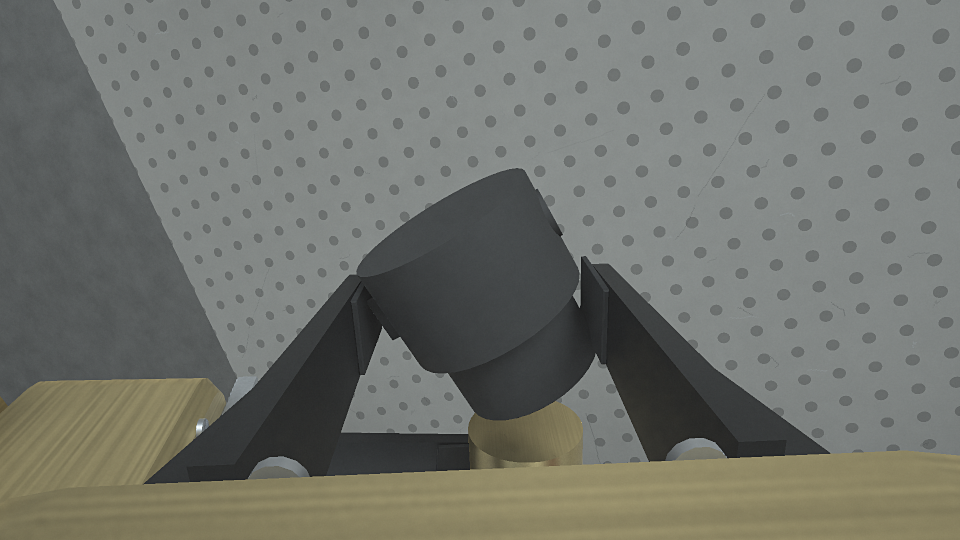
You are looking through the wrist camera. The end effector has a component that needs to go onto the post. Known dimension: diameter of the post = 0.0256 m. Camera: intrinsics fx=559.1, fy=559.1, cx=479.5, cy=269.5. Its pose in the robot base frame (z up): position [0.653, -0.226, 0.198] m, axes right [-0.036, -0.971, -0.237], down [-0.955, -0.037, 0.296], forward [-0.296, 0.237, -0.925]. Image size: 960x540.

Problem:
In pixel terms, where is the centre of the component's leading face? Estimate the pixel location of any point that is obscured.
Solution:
(532, 369)
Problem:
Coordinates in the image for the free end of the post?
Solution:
(525, 426)
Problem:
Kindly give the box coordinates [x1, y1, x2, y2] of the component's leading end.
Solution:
[471, 325, 597, 421]
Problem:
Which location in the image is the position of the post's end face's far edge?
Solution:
(524, 395)
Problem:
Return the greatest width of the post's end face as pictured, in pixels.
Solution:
114
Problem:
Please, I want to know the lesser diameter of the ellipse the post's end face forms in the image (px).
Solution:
67
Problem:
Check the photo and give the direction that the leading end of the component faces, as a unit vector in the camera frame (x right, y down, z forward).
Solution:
[0.50, 0.81, 0.30]
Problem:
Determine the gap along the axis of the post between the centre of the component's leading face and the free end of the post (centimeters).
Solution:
1.46
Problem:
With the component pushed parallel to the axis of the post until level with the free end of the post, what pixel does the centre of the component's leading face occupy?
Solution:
(533, 428)
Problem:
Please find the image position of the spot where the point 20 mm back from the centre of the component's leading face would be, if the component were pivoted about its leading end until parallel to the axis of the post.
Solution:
(531, 281)
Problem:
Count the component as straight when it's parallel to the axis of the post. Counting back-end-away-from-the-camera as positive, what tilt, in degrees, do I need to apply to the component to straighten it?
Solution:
4 degrees
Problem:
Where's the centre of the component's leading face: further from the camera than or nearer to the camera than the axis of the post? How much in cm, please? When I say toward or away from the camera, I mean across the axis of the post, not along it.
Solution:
0.08 cm nearer
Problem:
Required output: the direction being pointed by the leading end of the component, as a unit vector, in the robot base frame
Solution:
[-0.88, -0.44, -0.16]
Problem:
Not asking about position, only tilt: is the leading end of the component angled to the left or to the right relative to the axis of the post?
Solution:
Right
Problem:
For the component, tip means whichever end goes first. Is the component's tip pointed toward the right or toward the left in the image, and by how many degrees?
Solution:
Toward the right, 27°
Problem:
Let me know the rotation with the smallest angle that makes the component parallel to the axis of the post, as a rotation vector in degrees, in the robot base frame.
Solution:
[1, 8, -26]
